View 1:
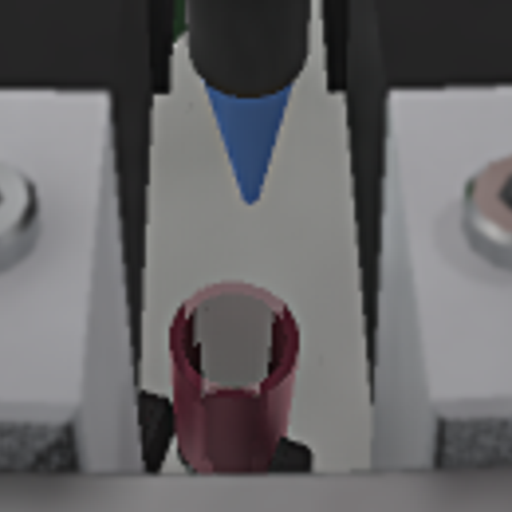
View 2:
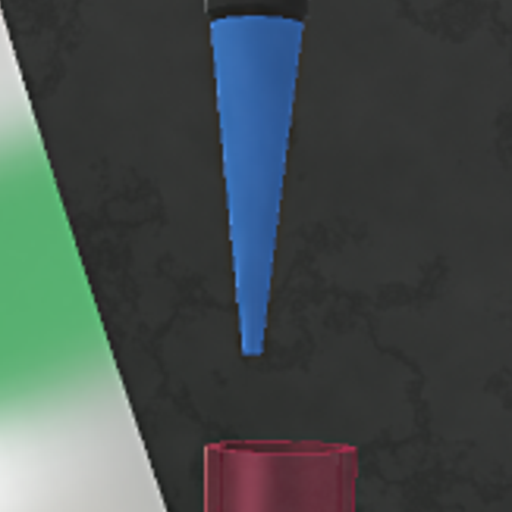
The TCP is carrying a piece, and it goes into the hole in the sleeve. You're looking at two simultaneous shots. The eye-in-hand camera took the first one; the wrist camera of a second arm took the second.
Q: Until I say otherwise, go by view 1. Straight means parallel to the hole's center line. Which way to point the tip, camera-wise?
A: Toward the camera.

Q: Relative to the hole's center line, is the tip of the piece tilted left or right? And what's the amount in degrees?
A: 2 degrees right

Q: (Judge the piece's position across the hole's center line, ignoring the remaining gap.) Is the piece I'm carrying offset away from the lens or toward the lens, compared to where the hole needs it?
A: It's offset away from the lens.

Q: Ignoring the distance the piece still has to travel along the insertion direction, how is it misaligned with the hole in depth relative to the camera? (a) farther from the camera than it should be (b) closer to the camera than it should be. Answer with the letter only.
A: a

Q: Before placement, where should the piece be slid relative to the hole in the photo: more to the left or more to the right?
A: It should be slid more to the left.

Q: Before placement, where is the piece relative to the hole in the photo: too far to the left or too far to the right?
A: It's too far to the right.
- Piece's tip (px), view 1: (250, 196)
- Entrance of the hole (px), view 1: (234, 339)
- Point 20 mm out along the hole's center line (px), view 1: (237, 259)
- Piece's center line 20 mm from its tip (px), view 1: (249, 106)
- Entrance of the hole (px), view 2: (280, 447)
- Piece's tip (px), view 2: (252, 353)
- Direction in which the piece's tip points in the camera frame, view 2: [-0.02, 0.98, 0.20]
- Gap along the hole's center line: 7.4 mm
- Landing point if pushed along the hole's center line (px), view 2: (251, 434)
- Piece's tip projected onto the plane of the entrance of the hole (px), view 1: (248, 227)

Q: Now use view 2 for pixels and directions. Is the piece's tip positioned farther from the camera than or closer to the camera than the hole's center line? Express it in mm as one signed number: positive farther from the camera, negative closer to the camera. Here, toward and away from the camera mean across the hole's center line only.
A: 11.9

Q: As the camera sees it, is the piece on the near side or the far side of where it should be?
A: the far side
